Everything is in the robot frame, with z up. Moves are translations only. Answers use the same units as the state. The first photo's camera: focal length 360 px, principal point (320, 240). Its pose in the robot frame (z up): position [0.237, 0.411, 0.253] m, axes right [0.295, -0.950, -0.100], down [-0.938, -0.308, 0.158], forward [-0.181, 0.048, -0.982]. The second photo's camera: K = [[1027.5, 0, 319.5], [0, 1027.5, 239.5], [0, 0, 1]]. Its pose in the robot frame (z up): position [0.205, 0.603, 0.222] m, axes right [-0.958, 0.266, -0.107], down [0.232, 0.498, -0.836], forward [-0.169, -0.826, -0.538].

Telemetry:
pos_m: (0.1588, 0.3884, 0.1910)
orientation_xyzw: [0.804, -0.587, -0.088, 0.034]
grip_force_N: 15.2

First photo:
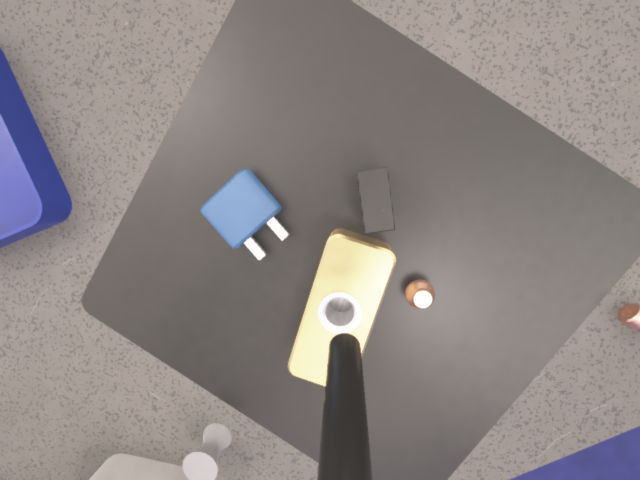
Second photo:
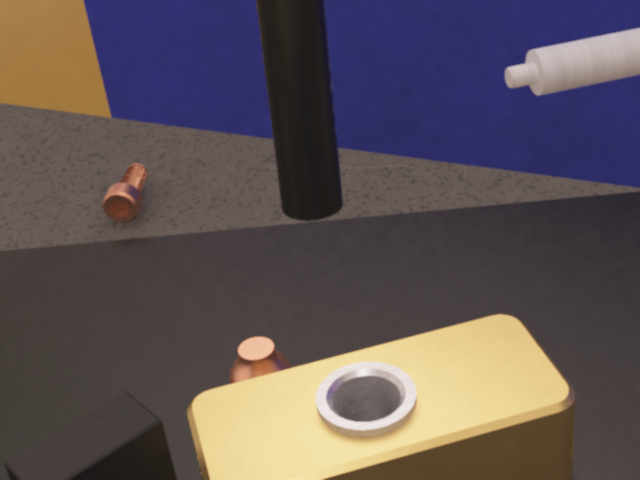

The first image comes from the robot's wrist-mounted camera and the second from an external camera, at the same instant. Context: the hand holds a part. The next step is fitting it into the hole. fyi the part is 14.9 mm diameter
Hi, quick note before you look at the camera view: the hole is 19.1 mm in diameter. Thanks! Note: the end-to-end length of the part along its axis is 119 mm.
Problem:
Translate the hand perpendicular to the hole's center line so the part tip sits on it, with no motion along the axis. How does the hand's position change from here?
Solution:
(-0.0073, 0.0031, 0.0000)
